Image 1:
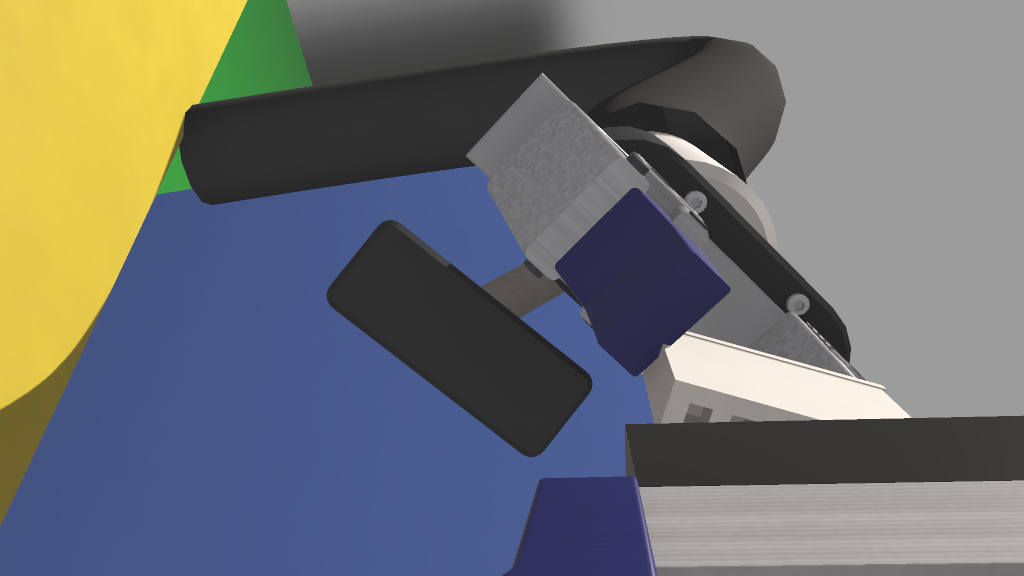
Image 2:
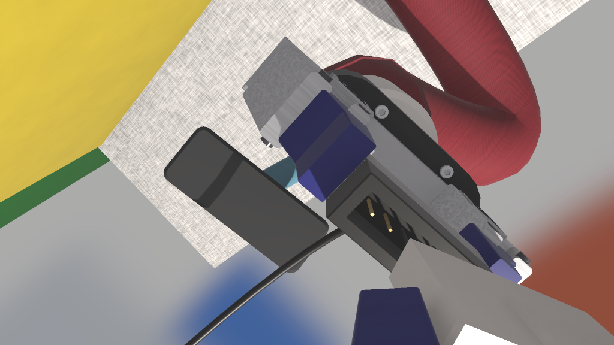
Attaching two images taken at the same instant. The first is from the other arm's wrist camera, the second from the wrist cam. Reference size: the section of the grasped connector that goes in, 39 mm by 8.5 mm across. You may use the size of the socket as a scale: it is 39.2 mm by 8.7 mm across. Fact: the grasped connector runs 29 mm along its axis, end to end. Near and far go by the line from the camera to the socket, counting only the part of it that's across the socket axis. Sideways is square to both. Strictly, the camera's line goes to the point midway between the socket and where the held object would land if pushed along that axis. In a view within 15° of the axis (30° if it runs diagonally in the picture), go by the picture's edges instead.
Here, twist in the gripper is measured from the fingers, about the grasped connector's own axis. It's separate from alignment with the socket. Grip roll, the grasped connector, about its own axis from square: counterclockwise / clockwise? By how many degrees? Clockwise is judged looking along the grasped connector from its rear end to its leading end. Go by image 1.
29° clockwise
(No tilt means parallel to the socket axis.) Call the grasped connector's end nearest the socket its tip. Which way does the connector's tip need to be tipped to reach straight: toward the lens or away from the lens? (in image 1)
Away from the lens, by 5°.
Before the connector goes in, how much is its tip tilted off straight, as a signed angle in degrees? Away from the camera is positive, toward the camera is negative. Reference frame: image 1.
-5°
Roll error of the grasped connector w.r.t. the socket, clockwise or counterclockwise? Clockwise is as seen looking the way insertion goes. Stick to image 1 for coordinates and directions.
counterclockwise
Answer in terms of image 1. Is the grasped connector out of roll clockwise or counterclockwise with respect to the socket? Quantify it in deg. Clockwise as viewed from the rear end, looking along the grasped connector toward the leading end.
17° counterclockwise
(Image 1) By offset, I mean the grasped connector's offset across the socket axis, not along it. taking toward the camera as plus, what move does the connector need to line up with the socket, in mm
+9.4 mm
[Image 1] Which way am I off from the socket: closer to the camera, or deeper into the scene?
Deeper into the scene.
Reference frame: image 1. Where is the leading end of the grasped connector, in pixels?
[803, 446]
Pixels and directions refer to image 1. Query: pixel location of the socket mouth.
[843, 483]
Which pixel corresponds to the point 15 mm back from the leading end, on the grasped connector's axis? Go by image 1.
[777, 406]
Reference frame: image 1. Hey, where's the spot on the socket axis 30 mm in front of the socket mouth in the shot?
[768, 371]
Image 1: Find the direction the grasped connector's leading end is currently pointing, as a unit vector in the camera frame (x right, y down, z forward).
[-0.08, 0.22, -0.97]
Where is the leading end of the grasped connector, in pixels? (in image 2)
[489, 294]
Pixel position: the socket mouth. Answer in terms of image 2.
[418, 256]
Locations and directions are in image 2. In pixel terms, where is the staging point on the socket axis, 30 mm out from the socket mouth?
[449, 331]
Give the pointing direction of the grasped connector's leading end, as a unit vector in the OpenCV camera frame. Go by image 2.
[-0.05, -0.25, 0.97]
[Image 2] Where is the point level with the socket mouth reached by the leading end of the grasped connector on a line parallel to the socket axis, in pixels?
[455, 240]
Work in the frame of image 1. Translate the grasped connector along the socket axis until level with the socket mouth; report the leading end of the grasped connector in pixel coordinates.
[871, 554]
